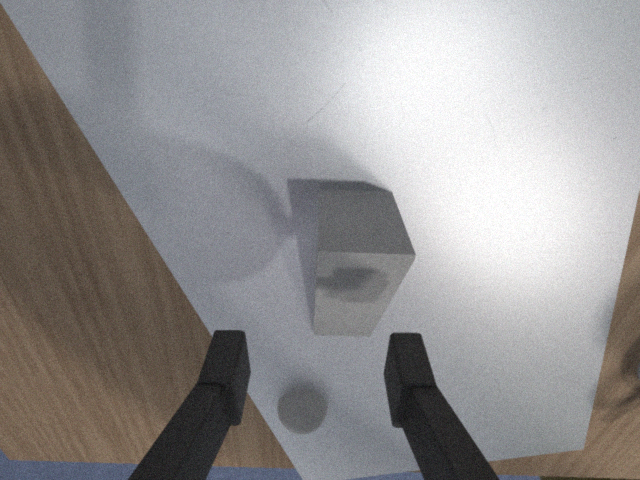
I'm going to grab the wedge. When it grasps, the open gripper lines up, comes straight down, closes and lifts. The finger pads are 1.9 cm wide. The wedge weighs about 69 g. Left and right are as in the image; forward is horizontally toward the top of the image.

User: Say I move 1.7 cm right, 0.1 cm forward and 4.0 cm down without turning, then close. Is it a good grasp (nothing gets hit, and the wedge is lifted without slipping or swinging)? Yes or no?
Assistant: Yes

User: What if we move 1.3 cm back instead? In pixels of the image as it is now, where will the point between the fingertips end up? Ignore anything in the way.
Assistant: (317, 376)

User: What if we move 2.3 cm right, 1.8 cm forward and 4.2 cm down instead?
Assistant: (373, 241)

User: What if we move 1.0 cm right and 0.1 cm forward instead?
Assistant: (347, 352)
